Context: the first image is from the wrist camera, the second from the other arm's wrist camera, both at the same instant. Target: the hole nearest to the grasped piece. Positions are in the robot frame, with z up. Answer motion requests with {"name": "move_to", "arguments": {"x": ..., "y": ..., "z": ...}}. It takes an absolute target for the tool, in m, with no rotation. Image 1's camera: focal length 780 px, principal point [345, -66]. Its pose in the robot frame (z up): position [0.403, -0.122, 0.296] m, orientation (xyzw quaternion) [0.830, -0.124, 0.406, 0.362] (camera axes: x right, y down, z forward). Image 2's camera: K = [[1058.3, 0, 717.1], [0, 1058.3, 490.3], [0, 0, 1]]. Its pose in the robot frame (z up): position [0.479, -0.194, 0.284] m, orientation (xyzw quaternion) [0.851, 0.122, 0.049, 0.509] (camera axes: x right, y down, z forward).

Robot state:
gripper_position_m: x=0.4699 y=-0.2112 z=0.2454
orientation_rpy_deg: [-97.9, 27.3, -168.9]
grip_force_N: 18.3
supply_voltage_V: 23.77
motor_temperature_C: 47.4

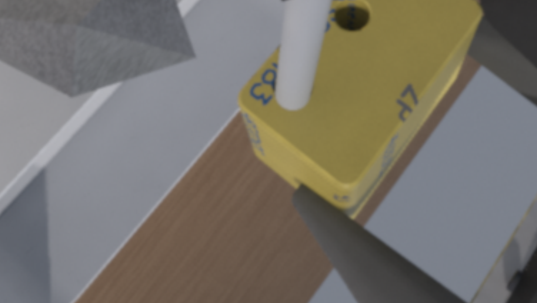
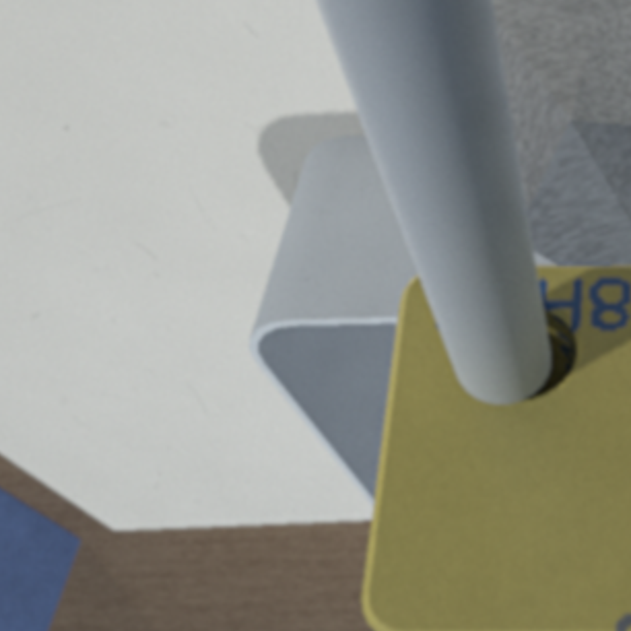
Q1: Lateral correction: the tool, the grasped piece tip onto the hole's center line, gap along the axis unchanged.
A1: {"name": "move_to", "arguments": {"x": 0.4714, "y": -0.2106, "z": 0.2441}}
